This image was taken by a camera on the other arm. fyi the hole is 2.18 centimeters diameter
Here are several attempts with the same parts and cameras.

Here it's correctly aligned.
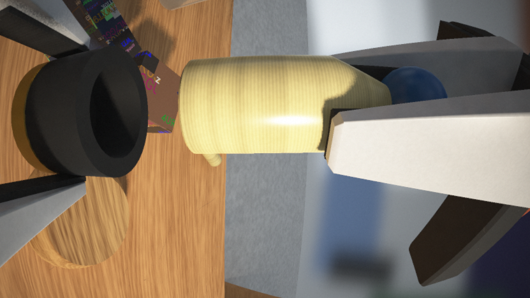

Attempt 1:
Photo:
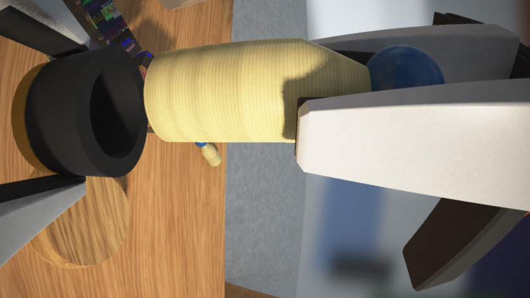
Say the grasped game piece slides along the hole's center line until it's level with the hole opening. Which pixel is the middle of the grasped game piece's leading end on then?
(119, 100)
